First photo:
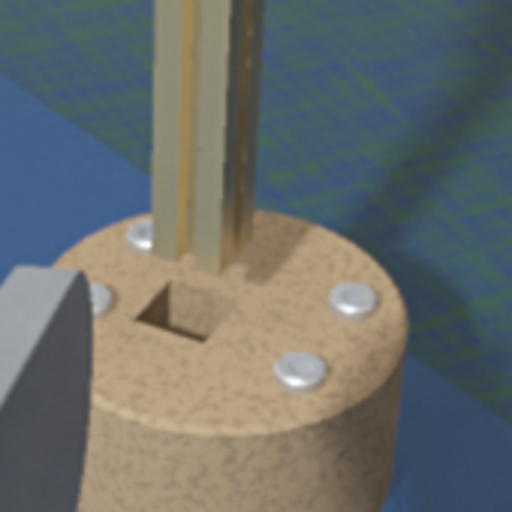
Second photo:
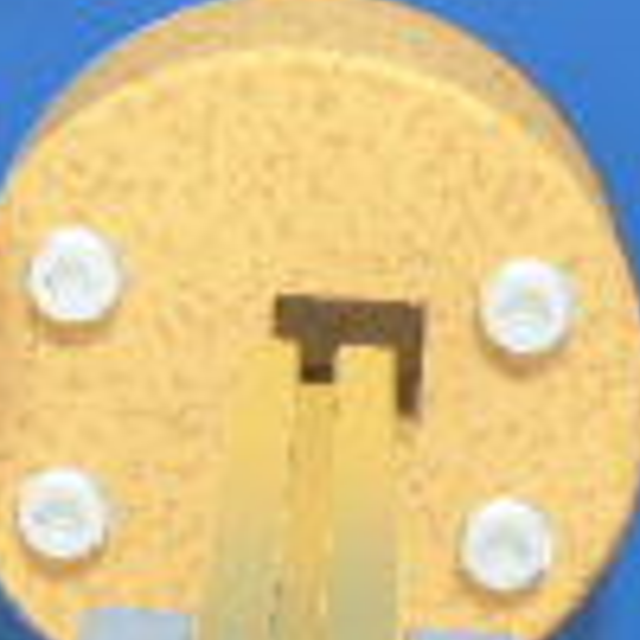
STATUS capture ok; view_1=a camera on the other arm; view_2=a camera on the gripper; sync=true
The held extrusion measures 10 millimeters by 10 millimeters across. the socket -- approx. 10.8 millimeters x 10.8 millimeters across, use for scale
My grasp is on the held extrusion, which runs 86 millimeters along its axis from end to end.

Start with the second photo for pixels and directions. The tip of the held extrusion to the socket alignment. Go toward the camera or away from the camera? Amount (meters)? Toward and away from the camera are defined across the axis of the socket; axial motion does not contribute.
0.000 m
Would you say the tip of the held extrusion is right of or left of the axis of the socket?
left
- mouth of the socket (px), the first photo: (187, 310)
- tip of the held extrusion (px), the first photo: (202, 247)
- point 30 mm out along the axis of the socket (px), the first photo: (192, 121)
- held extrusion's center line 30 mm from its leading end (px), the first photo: (209, 48)
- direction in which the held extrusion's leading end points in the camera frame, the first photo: [-0.05, 0.86, 0.51]
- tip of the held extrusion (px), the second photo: (313, 414)
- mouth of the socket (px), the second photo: (345, 371)
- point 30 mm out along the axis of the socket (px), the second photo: (340, 510)
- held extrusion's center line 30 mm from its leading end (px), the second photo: (302, 568)
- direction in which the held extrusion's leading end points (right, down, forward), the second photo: [0.06, -0.27, 0.96]
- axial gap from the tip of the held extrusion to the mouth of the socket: 0.011 m
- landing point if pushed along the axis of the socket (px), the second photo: (316, 367)
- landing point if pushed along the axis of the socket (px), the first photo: (199, 315)
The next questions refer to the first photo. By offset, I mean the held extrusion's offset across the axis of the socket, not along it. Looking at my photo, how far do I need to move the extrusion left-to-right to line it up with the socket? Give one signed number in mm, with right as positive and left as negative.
-2 mm
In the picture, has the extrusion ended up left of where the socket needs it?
No
